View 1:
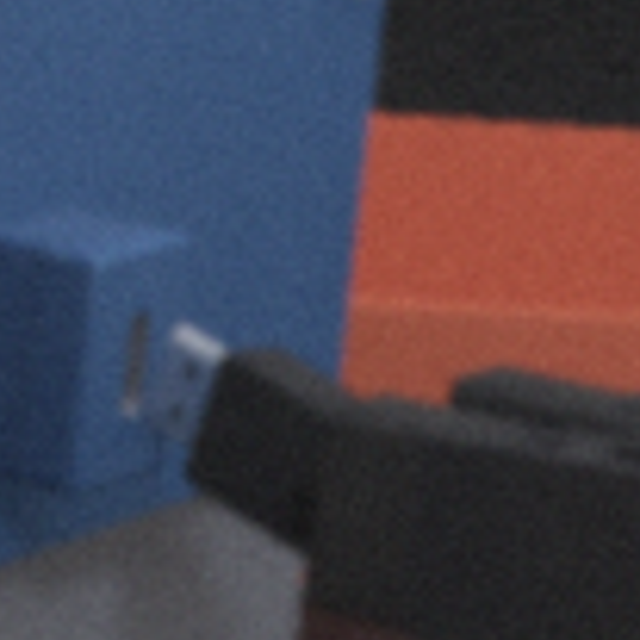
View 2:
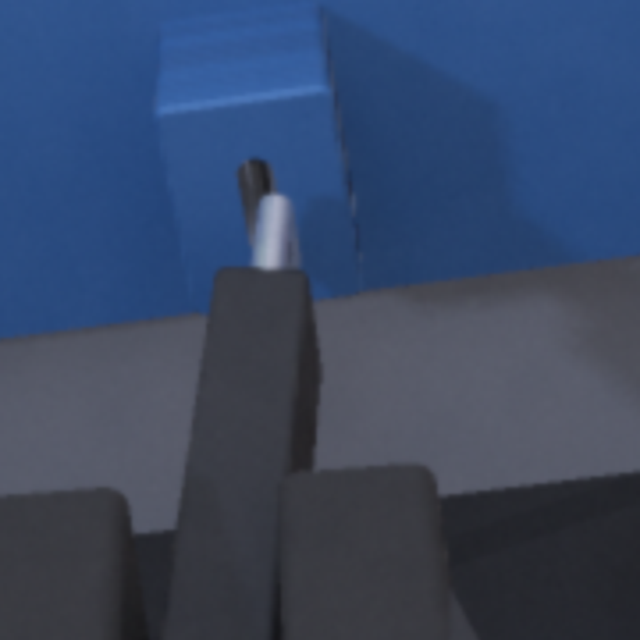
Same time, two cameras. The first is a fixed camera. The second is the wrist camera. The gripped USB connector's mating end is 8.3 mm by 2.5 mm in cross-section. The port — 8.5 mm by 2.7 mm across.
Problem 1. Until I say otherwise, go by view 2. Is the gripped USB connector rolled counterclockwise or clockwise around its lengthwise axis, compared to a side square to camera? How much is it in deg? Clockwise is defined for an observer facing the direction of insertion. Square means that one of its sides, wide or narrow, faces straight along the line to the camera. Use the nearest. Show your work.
Across its tip, its midline runs from (263, 228) to (297, 230)
Square to the camera, that would run from (263, 226) to (297, 232)
So it's rolled about 10° counterclockwise
Answer: counterclockwise, 10°
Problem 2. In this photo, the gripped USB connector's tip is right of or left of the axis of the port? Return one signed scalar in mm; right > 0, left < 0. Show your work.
Tip at (280, 229), port at (261, 206)
Gap along the axis ≈ 2.0 mm
Pushed straight in, it lands at (279, 210)
Its miss has a component of 18.0 px right
Scale that way ≈ 13.39 px/mm
Offset = 18.0 / 13.39 = 1.3 mm
Answer: 1.3
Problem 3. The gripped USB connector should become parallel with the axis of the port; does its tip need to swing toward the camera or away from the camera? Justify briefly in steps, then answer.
If it were straight, the gripped USB connector would be seen about 40° from end-on
It's seen about 53° from end-on
Its tail end leans 53 - 40 = 13° away from the camera, so its tip points toward the camera
Answer: away
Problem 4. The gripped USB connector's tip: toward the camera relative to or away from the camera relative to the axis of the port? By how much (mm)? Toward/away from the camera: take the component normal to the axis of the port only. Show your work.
View 2: tip at (280, 229), port at (261, 206)
View 1: tip at (165, 373), port at (136, 363)
Let g be the gap along the axis, d the offset away from view 2's camera, and s the offset to the right in view 2
s ≈ 1.3 mm
In view 2 it looks 1.6 mm out along the axis: 0.64 g + 0.77 d - 0.01 s = 1.6
In view 1 it looks 0.2 mm across the axis (down is positive): 0.98 d - 0.19 s = 0.2
Solving: g = 2.0 mm, d = 0.5 mm
Answer: away, 0.5 mm
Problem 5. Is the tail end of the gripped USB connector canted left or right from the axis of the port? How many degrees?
left, 9°
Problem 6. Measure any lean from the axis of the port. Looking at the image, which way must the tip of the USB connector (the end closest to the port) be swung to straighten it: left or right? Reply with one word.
left
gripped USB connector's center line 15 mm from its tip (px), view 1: (298, 455)
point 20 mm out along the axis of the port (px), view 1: (351, 416)
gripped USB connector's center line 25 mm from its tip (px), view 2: (238, 586)
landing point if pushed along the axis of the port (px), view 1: (144, 368)
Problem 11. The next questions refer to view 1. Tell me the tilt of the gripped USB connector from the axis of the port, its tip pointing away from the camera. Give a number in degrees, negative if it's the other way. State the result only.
6
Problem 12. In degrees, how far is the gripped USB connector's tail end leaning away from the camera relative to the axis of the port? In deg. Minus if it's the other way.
-6
